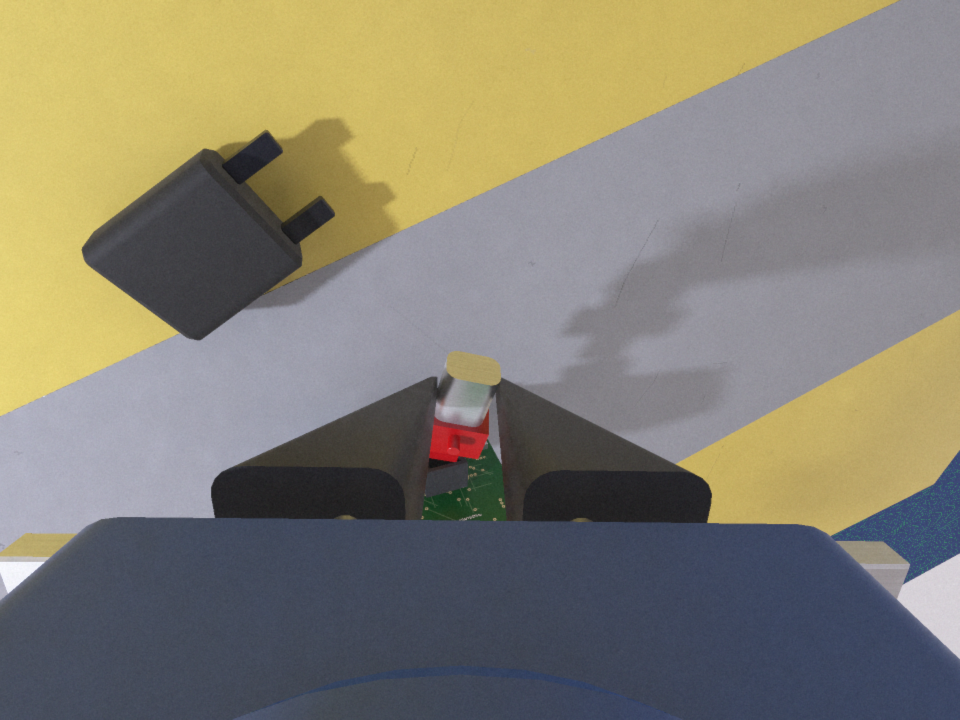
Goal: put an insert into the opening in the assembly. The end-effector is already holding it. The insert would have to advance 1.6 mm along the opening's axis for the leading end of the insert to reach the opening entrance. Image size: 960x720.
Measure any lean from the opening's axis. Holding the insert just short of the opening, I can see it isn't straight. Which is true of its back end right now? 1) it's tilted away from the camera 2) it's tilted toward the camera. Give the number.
2

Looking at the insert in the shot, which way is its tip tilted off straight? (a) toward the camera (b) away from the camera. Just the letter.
b

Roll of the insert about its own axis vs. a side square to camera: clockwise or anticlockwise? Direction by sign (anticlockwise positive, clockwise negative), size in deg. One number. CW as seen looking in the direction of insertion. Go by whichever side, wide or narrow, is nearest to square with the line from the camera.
+13

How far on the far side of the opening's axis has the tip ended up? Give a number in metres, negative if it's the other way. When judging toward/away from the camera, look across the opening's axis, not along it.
+0.0002

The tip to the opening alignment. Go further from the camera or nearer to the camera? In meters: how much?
Nearer, 0.0002 m

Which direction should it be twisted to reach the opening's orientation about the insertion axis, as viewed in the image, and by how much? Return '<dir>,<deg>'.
counterclockwise,20

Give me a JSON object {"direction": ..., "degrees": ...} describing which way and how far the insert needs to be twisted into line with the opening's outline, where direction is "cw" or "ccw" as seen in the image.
{"direction": "ccw", "degrees": 20}
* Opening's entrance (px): [442, 458]
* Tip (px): [442, 454]
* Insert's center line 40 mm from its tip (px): [470, 378]
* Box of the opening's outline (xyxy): [425, 449, 459, 467]
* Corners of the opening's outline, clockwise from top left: [425, 456], [455, 449], [459, 459], [430, 467]
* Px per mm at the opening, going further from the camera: 2.1
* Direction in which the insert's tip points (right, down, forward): [-0.26, 0.71, 0.65]
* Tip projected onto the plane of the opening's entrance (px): [442, 457]
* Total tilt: 15 degrees
